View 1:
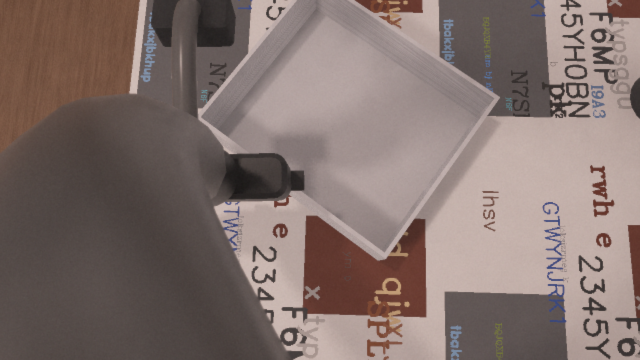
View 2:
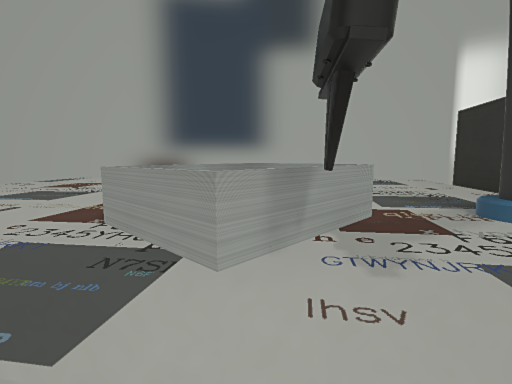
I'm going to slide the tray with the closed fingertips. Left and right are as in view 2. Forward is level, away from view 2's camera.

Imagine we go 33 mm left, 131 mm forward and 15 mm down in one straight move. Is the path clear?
No
